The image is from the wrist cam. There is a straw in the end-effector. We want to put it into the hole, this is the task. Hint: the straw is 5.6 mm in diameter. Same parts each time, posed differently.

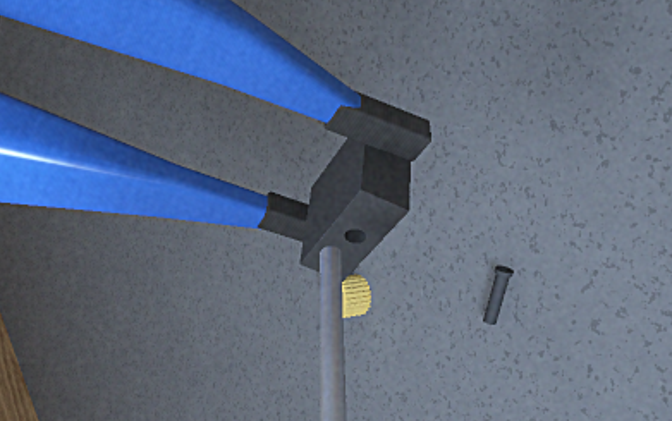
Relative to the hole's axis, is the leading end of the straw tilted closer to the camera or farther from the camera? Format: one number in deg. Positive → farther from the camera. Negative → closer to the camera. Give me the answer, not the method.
4.3
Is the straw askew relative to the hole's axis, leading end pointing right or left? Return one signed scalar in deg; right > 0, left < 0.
-5.7

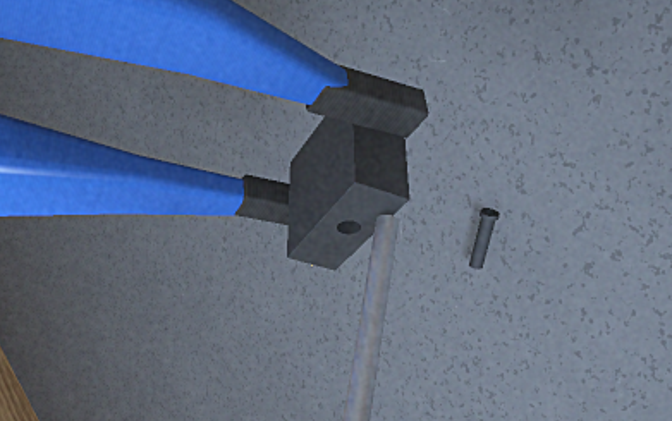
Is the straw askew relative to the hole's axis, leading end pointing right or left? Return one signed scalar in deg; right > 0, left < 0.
9.9
